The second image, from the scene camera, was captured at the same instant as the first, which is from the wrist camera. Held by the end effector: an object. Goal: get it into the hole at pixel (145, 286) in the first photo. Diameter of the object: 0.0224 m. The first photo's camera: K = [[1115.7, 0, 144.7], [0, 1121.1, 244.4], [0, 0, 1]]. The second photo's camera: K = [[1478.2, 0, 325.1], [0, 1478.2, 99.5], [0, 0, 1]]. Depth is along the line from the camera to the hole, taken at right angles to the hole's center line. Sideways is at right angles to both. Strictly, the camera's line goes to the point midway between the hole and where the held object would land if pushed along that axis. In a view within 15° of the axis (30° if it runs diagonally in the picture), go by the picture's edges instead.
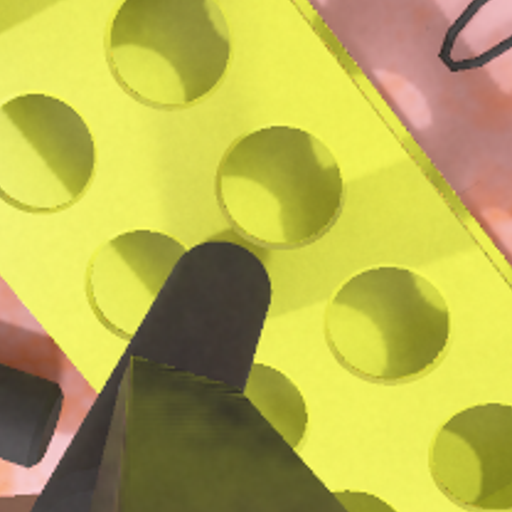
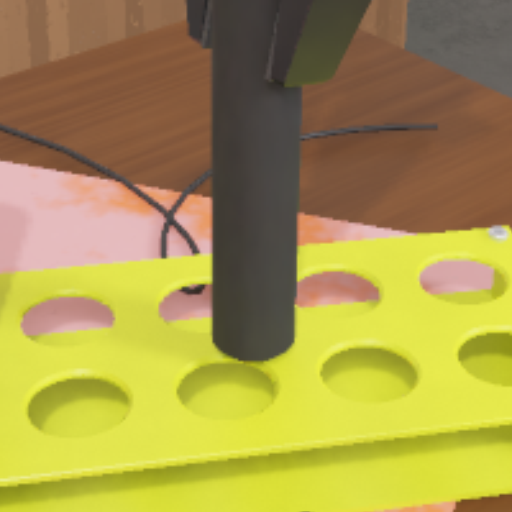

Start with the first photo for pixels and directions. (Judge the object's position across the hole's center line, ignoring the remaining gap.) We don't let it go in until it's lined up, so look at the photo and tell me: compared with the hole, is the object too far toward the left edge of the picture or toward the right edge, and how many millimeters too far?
Toward the right edge, 14.9 mm

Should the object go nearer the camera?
No
